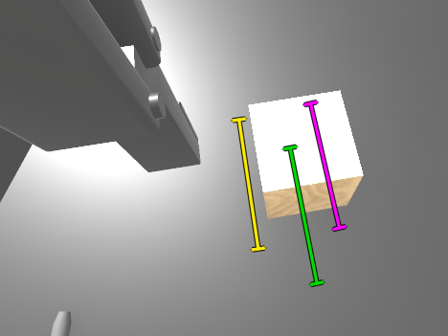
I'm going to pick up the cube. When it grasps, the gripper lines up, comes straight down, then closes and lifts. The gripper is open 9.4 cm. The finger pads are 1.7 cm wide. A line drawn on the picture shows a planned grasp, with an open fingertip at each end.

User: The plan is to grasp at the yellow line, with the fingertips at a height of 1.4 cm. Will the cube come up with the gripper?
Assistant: No.
